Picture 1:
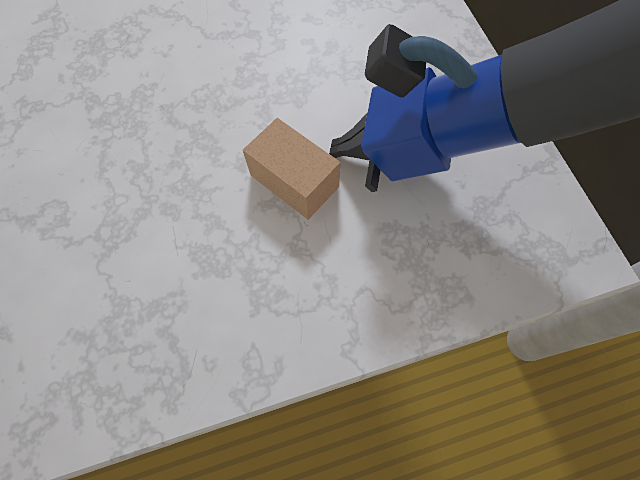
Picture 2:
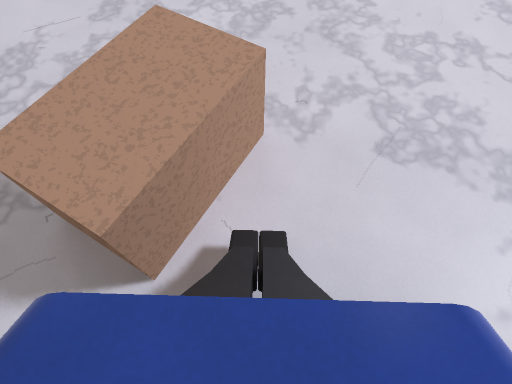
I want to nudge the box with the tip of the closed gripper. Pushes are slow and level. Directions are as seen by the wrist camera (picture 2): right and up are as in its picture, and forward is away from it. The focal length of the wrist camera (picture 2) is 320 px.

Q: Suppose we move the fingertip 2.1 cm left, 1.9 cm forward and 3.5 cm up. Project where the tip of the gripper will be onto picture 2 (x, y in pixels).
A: (201, 136)

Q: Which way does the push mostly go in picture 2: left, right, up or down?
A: up

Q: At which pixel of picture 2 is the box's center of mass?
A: (155, 140)

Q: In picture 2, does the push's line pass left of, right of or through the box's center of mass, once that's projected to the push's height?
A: Right of it

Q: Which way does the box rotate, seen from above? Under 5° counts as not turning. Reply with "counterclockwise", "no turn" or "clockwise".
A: counterclockwise

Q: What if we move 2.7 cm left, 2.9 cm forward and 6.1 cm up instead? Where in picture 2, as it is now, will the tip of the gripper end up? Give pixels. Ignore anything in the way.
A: (191, 75)

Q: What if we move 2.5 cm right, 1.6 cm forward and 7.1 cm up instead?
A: (328, 35)

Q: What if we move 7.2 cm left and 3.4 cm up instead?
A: (25, 130)
